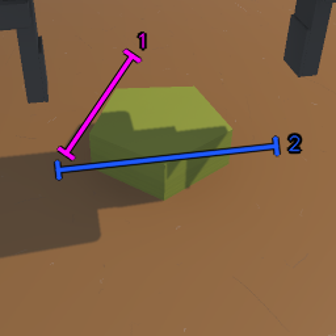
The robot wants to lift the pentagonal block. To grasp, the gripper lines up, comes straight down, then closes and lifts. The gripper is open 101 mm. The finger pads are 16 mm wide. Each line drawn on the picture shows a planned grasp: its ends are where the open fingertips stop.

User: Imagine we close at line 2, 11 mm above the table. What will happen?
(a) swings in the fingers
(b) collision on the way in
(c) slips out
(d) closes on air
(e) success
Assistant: e
